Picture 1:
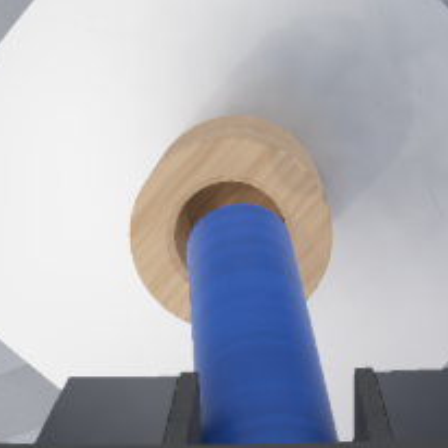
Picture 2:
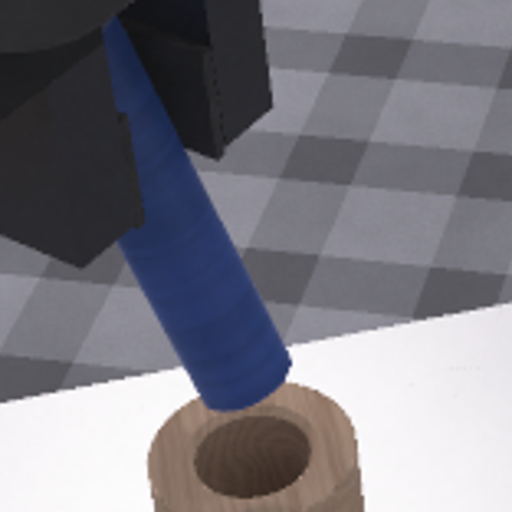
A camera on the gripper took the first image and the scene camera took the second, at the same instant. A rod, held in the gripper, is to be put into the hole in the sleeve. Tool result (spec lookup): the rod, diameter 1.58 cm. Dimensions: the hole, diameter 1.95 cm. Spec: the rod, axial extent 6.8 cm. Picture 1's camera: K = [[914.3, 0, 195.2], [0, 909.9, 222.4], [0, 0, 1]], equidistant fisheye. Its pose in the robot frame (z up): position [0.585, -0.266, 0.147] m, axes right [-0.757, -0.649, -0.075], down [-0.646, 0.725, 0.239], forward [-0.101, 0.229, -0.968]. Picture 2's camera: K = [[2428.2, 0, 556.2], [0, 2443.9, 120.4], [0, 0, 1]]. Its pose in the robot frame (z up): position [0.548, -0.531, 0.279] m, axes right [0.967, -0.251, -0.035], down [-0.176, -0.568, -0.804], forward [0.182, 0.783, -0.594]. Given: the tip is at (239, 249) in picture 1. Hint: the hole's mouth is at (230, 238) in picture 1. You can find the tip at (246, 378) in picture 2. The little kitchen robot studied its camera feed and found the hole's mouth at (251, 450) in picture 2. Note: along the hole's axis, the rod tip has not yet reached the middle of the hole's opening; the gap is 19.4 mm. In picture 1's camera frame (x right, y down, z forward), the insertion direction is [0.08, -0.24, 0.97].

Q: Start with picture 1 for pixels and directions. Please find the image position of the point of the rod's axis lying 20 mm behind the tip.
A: (251, 330)

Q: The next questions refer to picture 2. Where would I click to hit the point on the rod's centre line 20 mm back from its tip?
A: (195, 282)

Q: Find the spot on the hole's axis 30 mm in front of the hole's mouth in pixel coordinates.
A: (231, 313)

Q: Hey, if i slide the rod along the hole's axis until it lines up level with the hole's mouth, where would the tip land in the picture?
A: (259, 465)

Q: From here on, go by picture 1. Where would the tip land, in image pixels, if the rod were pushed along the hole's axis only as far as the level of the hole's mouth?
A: (242, 219)

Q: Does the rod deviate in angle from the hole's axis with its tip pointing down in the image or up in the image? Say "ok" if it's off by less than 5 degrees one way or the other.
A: Up

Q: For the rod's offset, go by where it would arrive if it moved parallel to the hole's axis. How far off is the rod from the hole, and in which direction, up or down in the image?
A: 3.4 mm up

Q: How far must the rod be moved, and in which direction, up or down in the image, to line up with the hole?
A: 3.4 mm down

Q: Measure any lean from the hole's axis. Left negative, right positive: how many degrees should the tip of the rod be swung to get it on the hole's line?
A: 6.3°

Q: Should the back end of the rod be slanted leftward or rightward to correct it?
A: It should be slanted leftward.

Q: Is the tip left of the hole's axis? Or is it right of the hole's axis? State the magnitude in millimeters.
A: 2.1 mm right
